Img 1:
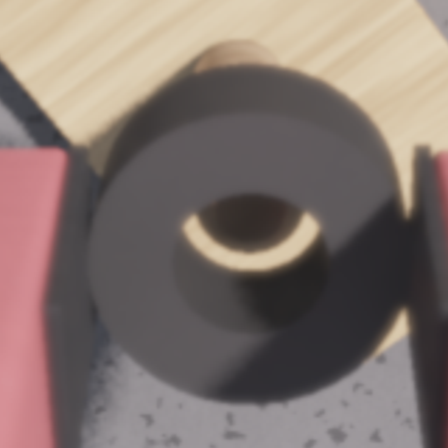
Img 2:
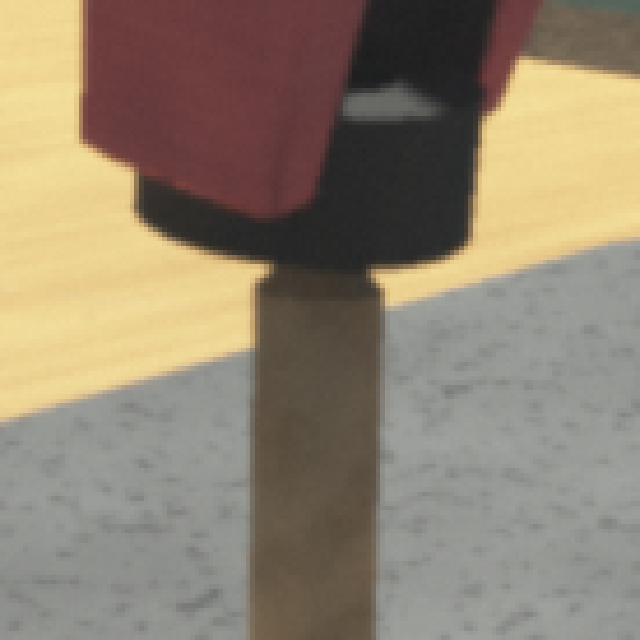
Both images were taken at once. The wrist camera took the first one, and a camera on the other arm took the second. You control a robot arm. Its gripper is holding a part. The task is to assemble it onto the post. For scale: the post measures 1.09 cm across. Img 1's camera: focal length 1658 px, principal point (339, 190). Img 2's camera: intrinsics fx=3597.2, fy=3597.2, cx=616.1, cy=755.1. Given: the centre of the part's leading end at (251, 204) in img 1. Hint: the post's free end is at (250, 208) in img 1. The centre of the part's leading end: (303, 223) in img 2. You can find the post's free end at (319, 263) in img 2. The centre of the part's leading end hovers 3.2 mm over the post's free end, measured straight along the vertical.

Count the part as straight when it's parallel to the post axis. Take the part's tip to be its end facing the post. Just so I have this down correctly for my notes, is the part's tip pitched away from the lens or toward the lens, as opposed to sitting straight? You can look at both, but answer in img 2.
Away
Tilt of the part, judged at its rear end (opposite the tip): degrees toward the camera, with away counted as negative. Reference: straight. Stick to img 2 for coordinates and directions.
3.6°
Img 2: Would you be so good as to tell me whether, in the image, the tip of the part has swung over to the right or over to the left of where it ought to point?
It has swung 3.3° over to the left.
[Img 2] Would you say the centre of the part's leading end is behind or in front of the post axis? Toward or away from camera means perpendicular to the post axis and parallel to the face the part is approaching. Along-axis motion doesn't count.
behind
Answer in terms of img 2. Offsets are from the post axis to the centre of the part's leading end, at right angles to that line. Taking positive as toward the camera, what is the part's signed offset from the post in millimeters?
-0.6 mm
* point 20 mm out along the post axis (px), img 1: (258, 290)
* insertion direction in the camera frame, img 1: [-0.08, -0.33, 0.94]
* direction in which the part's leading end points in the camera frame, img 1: [-0.05, -0.40, 0.91]
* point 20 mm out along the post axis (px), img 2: (325, 20)
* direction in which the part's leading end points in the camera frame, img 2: [-0.11, 0.91, 0.40]
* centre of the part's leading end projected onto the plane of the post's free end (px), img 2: (302, 261)
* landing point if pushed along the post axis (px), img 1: (250, 193)
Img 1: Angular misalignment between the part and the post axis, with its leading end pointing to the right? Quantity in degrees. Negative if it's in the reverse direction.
2.3
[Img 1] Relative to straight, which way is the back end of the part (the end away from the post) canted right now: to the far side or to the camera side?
Far side
